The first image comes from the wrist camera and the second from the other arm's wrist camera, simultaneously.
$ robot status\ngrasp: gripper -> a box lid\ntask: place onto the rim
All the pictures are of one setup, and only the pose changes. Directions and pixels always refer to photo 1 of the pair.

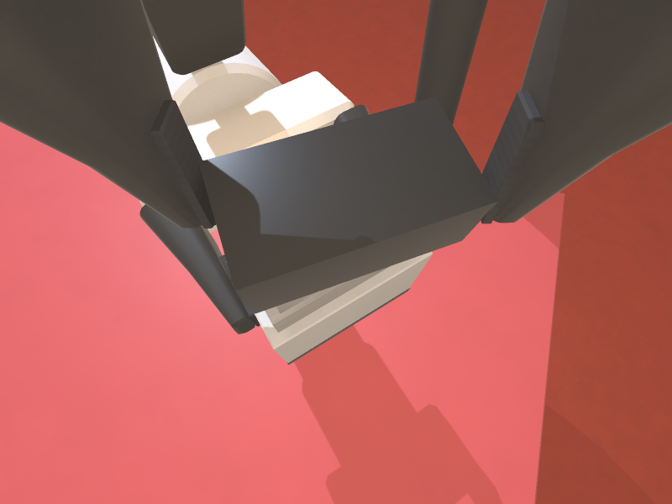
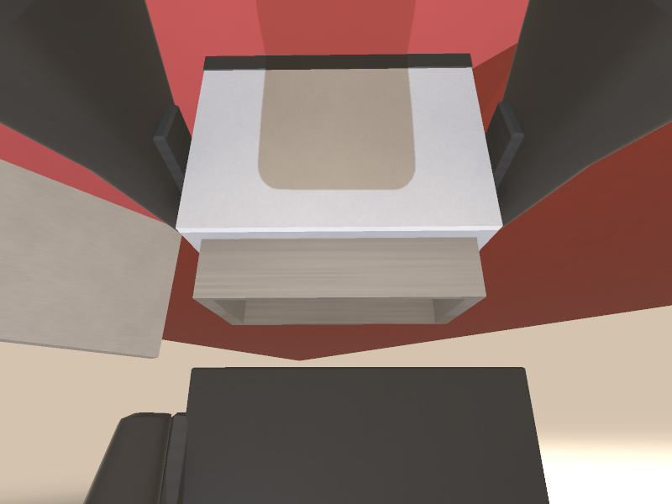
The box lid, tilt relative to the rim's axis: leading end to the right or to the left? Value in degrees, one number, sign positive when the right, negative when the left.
-1
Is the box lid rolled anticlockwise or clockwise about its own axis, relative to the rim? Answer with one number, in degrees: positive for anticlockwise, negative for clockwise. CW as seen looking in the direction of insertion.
-11
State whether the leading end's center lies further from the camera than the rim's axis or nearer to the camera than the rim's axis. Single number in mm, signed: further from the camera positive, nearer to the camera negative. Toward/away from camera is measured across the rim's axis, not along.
0
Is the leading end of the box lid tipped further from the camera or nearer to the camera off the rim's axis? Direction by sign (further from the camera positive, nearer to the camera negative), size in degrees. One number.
+1
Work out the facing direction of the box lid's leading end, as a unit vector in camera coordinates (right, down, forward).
[-0.04, 0.36, 0.93]

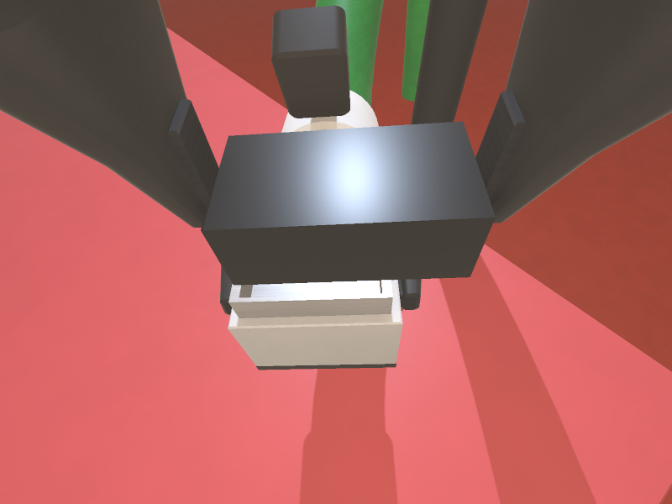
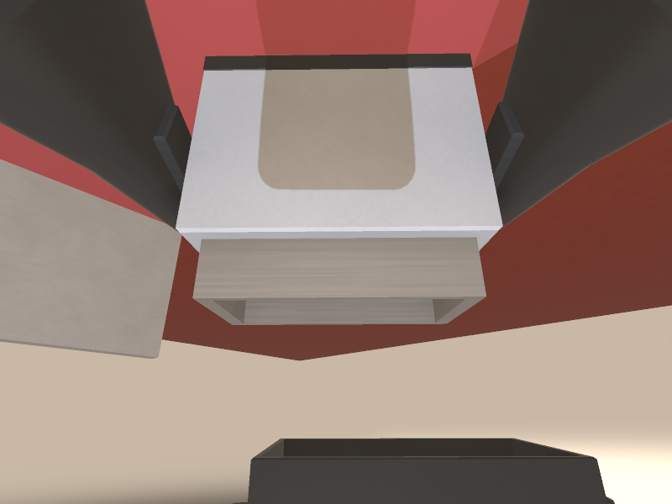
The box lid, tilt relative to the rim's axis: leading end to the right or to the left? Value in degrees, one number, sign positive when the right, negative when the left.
0
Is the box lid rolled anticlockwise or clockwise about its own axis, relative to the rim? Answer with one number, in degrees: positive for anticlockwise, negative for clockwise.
0
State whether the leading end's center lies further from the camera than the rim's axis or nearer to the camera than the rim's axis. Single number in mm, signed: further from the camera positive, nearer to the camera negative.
-9
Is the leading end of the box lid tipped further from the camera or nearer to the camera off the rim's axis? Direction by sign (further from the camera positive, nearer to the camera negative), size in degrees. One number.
0
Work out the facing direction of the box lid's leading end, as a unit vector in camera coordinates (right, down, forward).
[0.08, 0.59, 0.81]

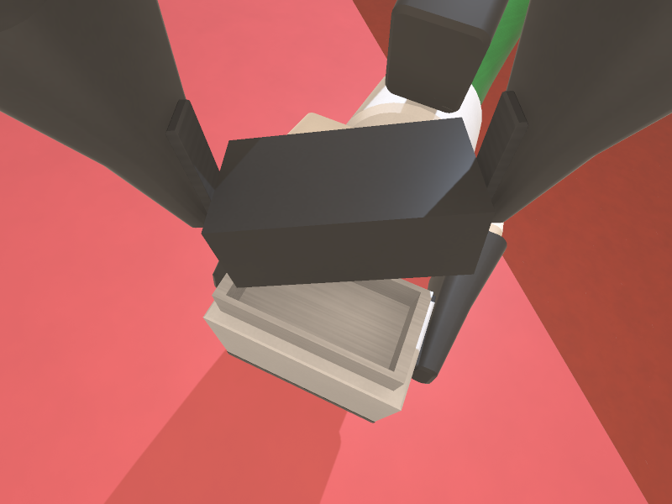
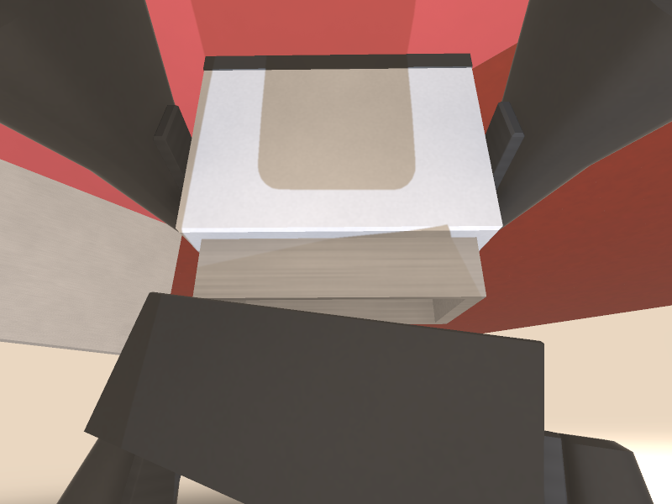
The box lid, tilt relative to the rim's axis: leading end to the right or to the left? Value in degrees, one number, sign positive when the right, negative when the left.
+13
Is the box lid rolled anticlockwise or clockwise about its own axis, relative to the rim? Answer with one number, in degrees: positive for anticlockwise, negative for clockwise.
+23
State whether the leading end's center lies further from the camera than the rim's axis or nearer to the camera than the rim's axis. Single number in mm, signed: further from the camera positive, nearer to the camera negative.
+15
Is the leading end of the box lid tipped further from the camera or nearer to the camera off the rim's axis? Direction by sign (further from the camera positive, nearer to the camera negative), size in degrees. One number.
-5
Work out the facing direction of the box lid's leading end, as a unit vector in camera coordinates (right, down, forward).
[0.12, 0.59, 0.80]

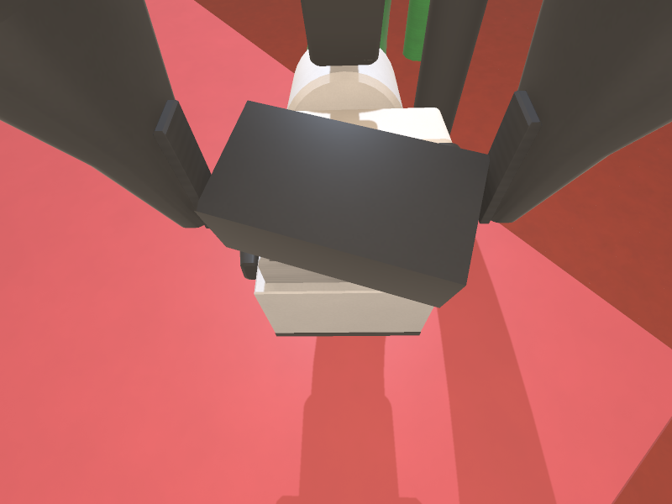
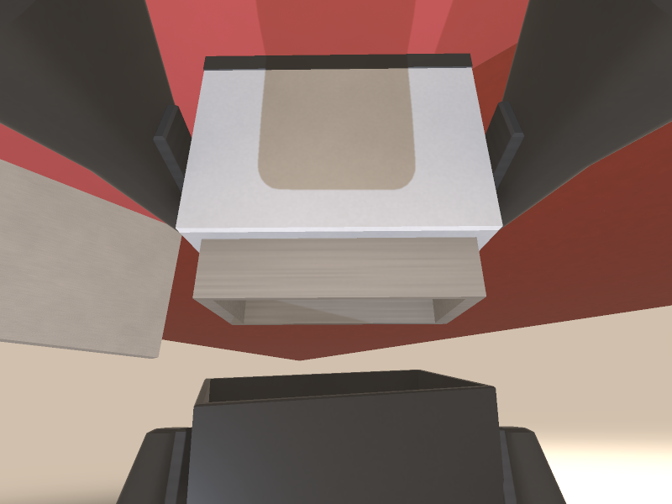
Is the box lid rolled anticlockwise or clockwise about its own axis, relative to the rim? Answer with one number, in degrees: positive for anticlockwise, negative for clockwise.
-17
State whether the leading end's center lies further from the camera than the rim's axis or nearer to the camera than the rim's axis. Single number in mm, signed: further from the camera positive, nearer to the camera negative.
-8
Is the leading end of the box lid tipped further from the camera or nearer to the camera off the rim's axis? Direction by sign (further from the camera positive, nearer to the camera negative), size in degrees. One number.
+10
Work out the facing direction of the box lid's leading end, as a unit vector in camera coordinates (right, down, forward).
[0.03, 0.35, 0.94]

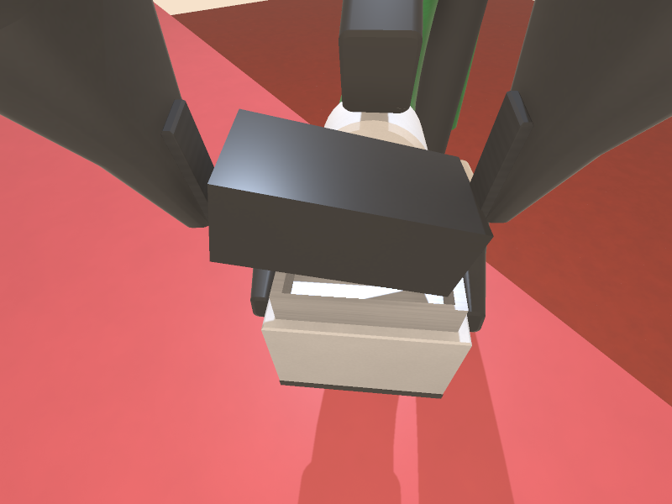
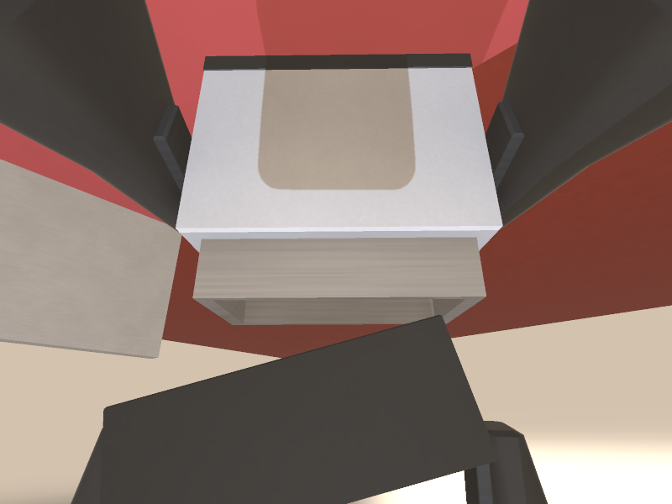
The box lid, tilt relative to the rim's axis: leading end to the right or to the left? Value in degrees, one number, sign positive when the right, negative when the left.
-14
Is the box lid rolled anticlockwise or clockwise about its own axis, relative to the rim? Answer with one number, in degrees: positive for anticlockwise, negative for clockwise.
+5
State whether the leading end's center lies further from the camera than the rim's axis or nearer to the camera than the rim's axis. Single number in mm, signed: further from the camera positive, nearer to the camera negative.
0
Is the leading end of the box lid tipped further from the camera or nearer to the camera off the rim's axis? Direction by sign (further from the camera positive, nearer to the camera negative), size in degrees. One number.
-4
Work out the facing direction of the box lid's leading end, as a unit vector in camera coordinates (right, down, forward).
[-0.23, 0.67, 0.70]
